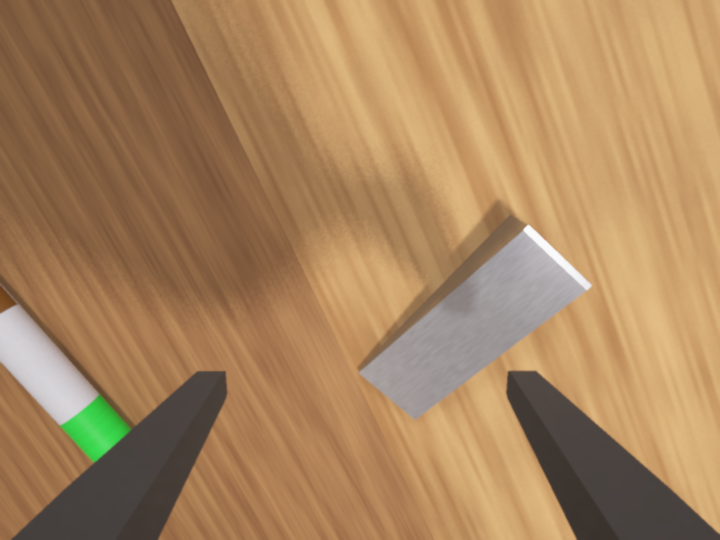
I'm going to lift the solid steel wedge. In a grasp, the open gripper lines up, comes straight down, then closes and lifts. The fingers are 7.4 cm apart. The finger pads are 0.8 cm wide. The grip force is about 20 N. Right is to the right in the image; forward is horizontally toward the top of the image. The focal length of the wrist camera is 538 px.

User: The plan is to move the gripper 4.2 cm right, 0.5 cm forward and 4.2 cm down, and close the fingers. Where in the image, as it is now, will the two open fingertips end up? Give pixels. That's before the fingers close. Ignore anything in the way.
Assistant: (381, 313) and (602, 313)

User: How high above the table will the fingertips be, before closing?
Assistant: 1.2 cm

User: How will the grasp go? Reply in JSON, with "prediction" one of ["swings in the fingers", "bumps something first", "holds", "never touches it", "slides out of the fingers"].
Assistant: {"prediction": "slides out of the fingers"}

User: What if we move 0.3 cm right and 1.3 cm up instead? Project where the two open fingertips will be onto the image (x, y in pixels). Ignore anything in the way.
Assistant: (223, 407) and (532, 407)

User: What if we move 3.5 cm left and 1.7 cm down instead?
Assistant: (121, 356) and (371, 355)

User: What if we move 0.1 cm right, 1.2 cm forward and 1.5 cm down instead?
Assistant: (241, 320) and (501, 320)

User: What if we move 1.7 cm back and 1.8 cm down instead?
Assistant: (244, 406) and (488, 406)

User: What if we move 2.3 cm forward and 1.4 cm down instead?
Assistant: (233, 283) and (500, 282)

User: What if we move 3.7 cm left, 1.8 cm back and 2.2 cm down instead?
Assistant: (131, 403) and (367, 403)
